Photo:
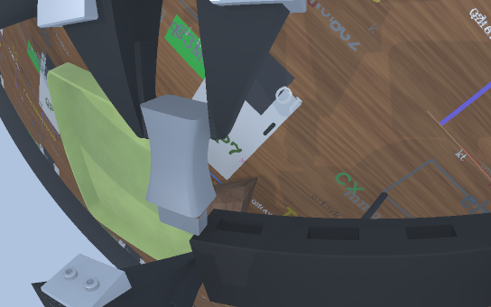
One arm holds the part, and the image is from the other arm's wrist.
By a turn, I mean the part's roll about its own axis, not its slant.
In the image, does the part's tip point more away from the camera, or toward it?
Away
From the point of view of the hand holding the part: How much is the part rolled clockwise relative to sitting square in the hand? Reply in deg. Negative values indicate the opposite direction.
9
